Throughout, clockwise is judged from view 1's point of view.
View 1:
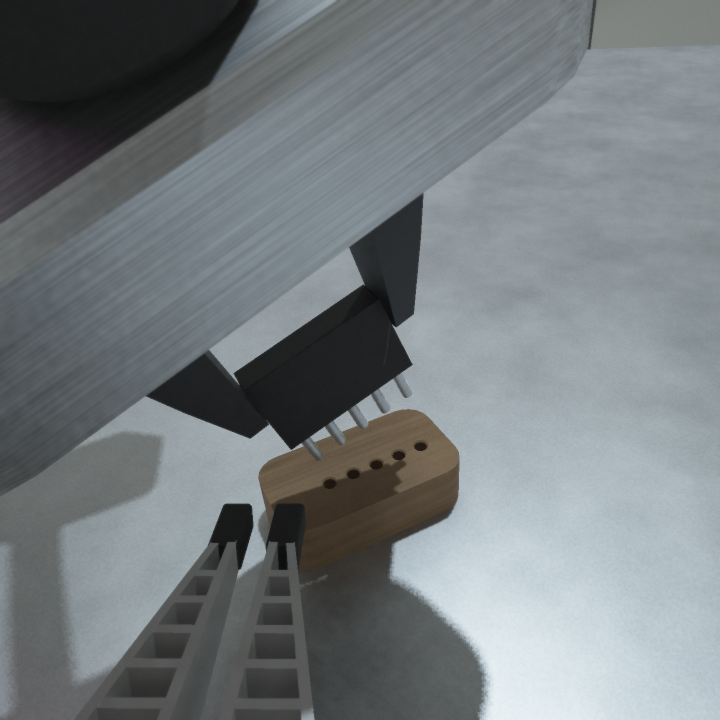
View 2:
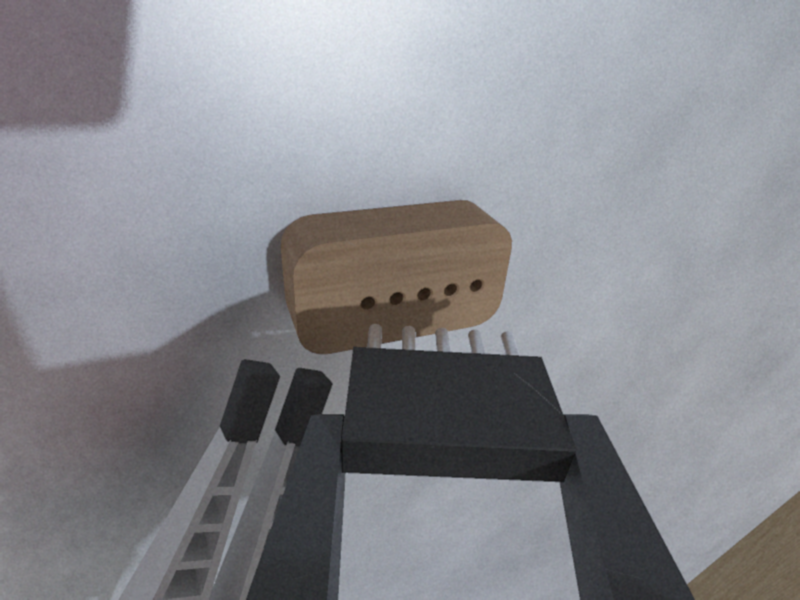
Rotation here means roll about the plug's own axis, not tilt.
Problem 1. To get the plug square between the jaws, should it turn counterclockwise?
Yes
